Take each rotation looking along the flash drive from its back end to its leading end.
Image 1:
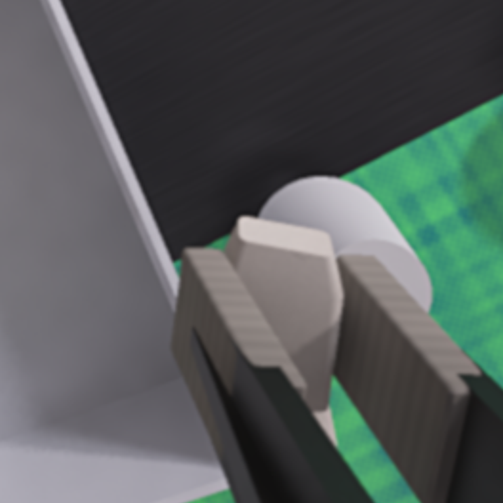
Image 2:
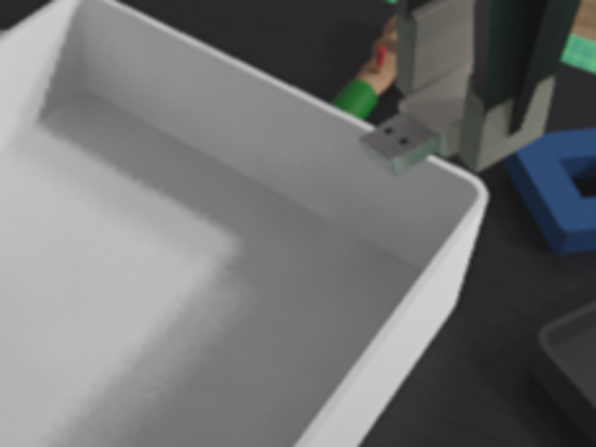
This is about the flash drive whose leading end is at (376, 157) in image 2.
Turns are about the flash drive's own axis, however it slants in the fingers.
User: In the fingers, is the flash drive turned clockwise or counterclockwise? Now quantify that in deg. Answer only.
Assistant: clockwise, 21°

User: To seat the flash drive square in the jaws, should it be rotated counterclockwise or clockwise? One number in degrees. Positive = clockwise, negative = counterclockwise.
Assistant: -21
